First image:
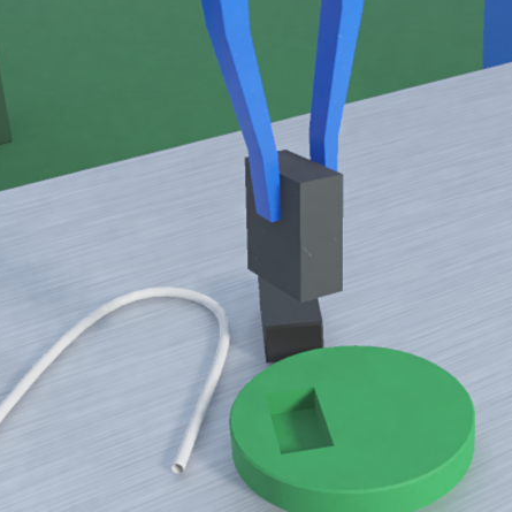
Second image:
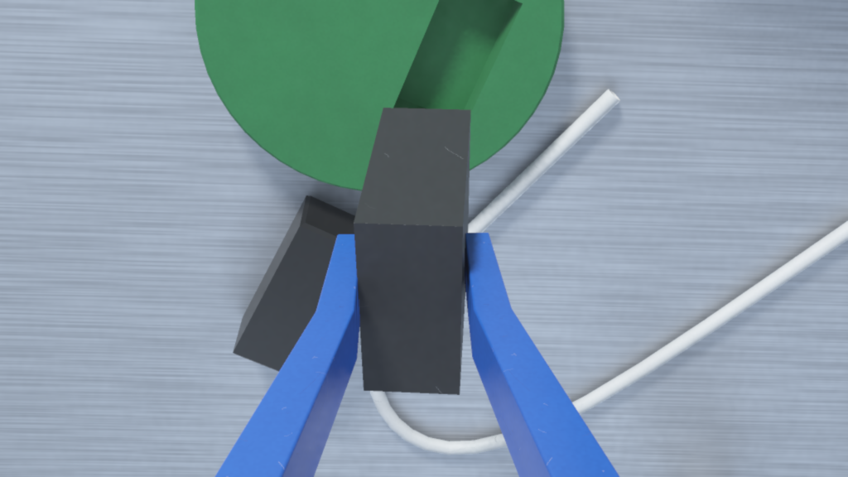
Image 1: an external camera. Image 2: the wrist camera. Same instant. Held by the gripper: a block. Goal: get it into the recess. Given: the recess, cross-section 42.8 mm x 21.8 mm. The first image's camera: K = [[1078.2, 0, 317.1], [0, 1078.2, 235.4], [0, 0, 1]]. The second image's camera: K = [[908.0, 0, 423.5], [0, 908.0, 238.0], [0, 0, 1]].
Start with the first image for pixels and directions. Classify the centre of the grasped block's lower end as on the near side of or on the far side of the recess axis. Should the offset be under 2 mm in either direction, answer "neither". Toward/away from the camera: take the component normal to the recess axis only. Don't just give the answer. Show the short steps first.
The first image: leading end at (293, 279), recess at (298, 419)
The second image: leading end at (427, 187), recess at (455, 57)
Let g be the gap along the axis, d the offset away from the first image's camera, and s the offset to the right in the first image
s ≈ 1.6 mm
In the first image it looks 55.9 mm out along the axis: 0.81 g + 0.59 d = 55.9
In the second image it looks -10.9 mm across the axis (right is positive): -0.64 d - 0.77 s = -10.9
Solving: g = 58.0 mm, d = 15.1 mm
=> far side
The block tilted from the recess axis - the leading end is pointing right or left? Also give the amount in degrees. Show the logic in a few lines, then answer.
Leading end at (293, 279)
30 mm back along its center line: (293, 210)
If it were straight, that would be at (290, 213)
The difference has a component of 3.3 px right
At about 2.53 px/mm, that's 3.3 / 2.53 = 1.3 mm
Its back end leans asin(1.3 / 30) = 2° that way, so its leading end points left
=> left, 2 deg
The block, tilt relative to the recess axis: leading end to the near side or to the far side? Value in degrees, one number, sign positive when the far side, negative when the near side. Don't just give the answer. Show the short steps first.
If it were straight, the block would be seen about 61° from end-on
It's seen about 67° from end-on
Its back end leans 67 - 61 = 6° to the far side, so its leading end points to the near side
=> -6
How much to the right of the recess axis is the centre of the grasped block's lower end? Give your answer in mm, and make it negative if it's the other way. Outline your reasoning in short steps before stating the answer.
Leading end at (293, 279), recess at (298, 419)
Gap along the axis ≈ 58.2 mm
Pushed straight in, it lands at (300, 397)
Its miss has a component of 3.8 px right
Scale that way ≈ 2.35 px/mm
Offset = 3.8 / 2.35 = 1.6 mm
=> +1.6
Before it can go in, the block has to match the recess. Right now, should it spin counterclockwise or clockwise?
clockwise
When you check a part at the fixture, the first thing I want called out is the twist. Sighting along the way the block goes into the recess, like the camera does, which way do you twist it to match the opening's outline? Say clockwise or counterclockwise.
clockwise
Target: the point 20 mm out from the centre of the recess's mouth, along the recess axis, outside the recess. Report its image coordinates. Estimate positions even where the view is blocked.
(295, 379)
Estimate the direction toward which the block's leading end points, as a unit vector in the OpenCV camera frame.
[0.00, 0.93, 0.36]
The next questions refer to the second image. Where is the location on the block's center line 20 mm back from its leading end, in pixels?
(421, 233)
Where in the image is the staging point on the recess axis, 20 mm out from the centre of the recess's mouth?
(459, 82)
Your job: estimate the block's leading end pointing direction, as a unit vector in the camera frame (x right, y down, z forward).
[0.07, -0.55, 0.83]
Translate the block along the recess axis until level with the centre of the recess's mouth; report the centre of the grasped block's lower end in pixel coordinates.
(423, 98)
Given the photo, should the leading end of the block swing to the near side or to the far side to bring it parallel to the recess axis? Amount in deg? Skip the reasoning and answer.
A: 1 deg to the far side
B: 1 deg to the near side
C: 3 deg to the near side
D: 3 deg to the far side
D
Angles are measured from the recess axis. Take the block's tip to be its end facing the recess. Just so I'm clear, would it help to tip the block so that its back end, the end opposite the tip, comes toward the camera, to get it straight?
Yes
